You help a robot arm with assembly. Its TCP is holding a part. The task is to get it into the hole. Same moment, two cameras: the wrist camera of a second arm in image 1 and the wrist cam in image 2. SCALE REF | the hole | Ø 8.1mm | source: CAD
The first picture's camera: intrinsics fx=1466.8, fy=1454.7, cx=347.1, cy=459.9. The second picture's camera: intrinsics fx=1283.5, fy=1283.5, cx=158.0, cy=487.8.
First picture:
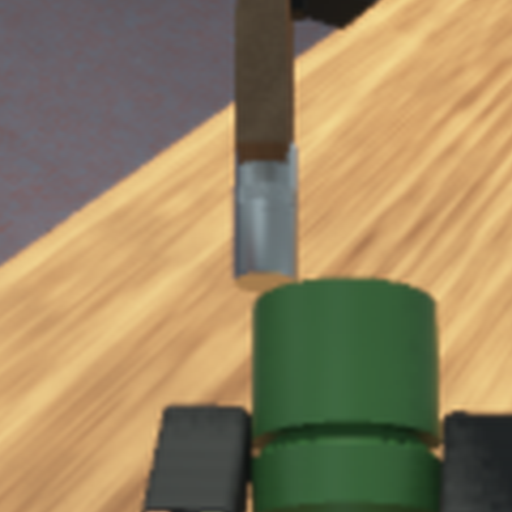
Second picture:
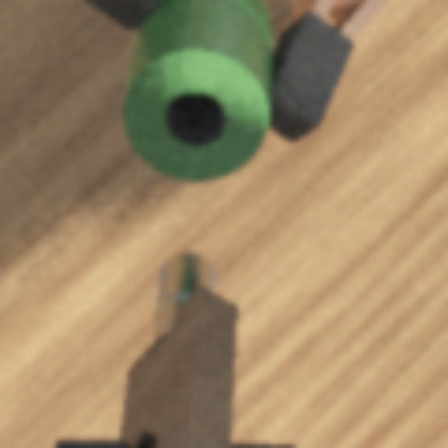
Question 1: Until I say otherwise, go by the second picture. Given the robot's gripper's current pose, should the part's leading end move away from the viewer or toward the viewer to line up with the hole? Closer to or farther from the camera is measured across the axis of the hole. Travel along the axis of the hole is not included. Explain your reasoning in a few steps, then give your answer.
The second picture: tip at (187, 273), hole at (195, 119)
The first picture: tip at (265, 283), hole at (345, 308)
Let g be the gap along the axis, d the offset away from the second picture's camera, and s the offset to the right in the second picture
s ≈ 0.9 mm
In the second picture it looks 19.7 mm out along the axis: 0.52 g + 0.86 d = 19.7
In the first picture it looks 2.9 mm out along the axis: 0.95 g - 0.29 d + 0.15 s = 2.9
Solving: g = 8.4 mm, d = 17.9 mm
Answer: toward
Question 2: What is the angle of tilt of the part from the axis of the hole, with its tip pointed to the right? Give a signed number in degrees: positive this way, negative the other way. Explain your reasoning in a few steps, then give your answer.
Tip at (187, 273)
30 mm back along its center line: (173, 430)
If it were straight, that would be at (173, 430)
The difference has a component of 0.0 px to the left
At about 8.5 px/mm, that's 0.0 / 8.5 = 0.0 mm
Its back end leans asin(0.0 / 30) = 0° that way
Answer: 0
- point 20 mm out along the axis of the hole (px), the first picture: (344, 128)
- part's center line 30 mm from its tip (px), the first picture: (266, 44)
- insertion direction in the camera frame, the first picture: [0.01, 0.97, -0.23]
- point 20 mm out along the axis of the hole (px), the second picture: (186, 210)
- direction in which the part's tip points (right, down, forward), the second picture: [0.07, -0.73, 0.68]
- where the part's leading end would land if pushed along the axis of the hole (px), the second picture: (191, 235)
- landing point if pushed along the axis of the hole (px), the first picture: (264, 354)
